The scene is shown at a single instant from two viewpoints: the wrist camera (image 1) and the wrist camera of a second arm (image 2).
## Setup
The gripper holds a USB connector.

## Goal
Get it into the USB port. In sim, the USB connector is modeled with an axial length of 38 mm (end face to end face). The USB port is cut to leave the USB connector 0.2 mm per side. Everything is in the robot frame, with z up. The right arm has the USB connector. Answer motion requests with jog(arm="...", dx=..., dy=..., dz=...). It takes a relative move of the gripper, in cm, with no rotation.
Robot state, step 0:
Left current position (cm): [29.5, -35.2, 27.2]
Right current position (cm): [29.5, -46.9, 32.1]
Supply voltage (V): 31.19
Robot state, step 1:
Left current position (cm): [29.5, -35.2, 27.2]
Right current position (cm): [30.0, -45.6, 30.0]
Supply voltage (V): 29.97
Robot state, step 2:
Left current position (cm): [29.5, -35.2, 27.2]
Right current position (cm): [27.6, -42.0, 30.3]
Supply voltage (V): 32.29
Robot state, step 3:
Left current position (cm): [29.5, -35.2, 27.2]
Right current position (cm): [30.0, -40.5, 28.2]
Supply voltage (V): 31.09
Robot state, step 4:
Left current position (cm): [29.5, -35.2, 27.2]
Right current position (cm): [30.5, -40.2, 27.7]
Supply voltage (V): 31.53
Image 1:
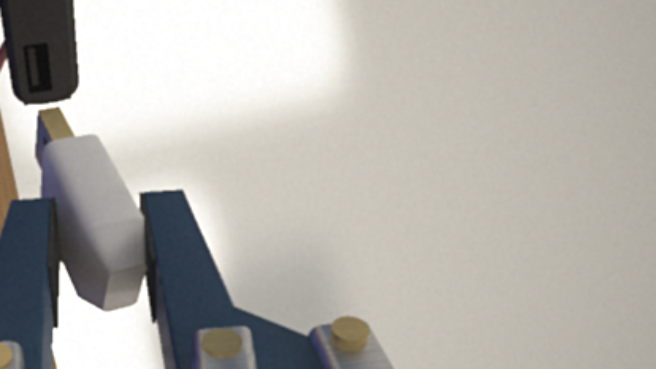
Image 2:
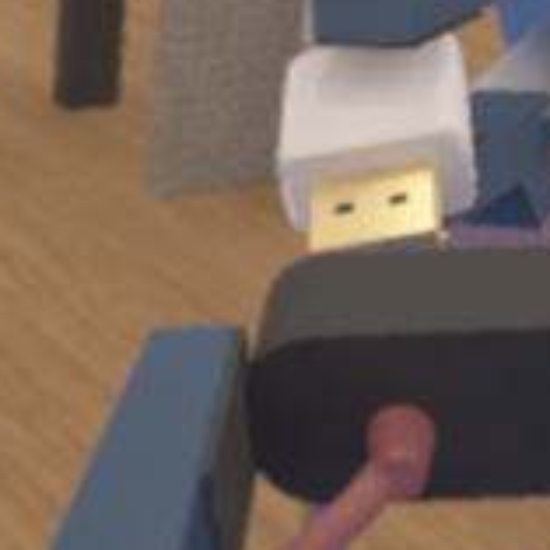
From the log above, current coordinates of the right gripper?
[30.5, -40.2, 27.7]
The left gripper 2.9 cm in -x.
jog(arm="left", dx=-2.9, dy=0.0, dz=0.0)
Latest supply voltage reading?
31.53 V
